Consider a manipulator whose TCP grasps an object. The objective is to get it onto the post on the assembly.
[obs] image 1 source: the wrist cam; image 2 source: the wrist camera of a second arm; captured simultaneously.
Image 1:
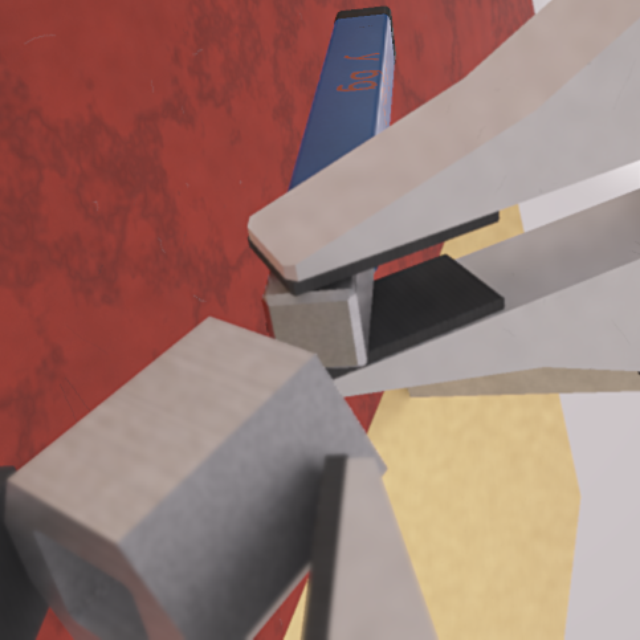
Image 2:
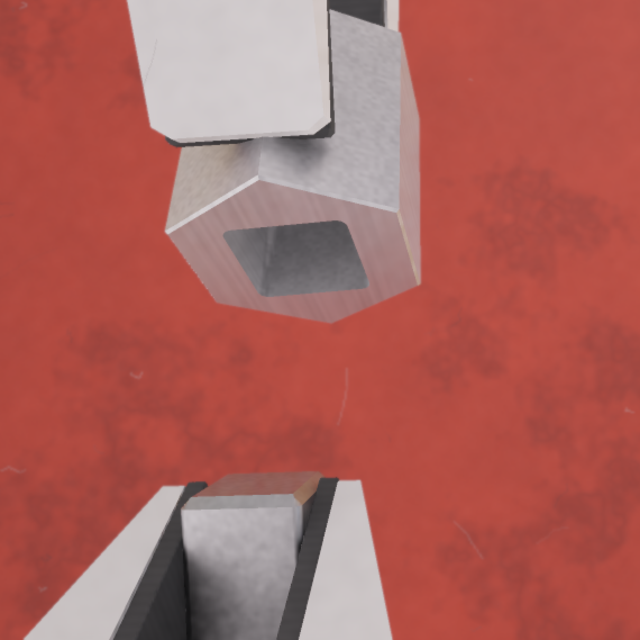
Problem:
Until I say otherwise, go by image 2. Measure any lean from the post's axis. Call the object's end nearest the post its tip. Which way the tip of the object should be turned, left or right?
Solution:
It should be turned to the right.
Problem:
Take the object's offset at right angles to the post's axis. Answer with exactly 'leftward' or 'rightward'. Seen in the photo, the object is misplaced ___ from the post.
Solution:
rightward
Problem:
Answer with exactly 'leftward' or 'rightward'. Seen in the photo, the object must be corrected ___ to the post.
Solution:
leftward
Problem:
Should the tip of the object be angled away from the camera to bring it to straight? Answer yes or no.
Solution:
yes
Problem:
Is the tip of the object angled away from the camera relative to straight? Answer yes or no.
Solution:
no
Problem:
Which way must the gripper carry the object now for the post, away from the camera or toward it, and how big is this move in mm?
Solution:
Away from the camera, 1.3 mm.
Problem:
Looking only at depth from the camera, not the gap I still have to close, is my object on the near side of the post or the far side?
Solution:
It's on the near side.
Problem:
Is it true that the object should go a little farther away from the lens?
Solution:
Yes
